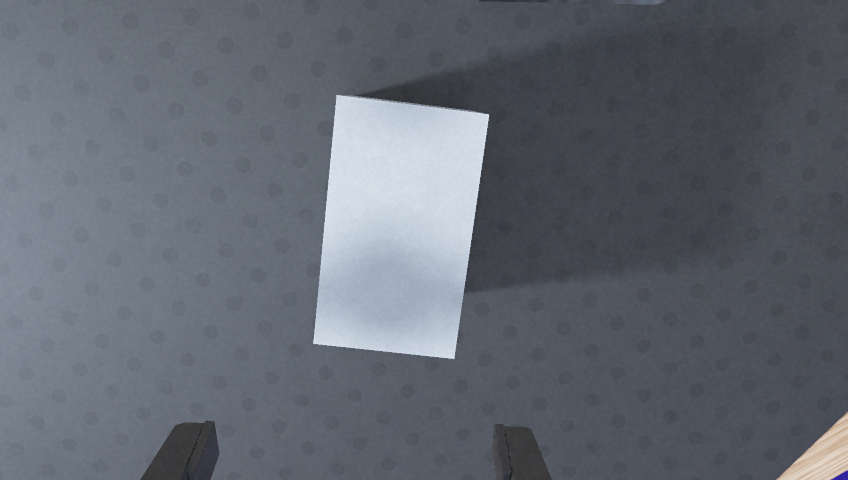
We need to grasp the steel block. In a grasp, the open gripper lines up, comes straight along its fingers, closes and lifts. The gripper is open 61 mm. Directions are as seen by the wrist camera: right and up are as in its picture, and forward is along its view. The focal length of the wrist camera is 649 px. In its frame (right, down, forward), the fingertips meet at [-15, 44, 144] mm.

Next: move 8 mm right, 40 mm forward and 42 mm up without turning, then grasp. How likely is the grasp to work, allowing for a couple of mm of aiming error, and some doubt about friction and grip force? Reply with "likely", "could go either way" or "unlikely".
could go either way

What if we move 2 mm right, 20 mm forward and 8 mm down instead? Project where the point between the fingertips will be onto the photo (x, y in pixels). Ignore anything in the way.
[370, 448]

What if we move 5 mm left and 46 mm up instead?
[335, 231]

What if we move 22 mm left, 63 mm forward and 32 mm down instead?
[308, 477]
